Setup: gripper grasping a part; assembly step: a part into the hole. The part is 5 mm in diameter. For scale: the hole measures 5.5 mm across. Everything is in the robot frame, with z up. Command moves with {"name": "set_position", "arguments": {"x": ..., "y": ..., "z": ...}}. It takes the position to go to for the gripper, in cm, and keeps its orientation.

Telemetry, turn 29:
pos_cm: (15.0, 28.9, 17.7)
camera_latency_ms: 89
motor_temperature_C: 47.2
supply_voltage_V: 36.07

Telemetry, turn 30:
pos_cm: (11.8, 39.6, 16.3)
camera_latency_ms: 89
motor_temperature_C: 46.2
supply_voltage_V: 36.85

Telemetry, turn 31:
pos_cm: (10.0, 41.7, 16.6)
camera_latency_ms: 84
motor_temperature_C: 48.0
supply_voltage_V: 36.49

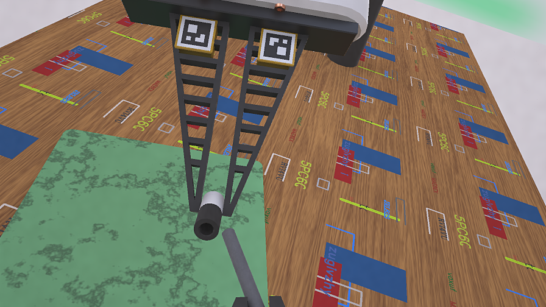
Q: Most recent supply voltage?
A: 36.49 V

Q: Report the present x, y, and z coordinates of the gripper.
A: (10.0, 41.7, 16.6)
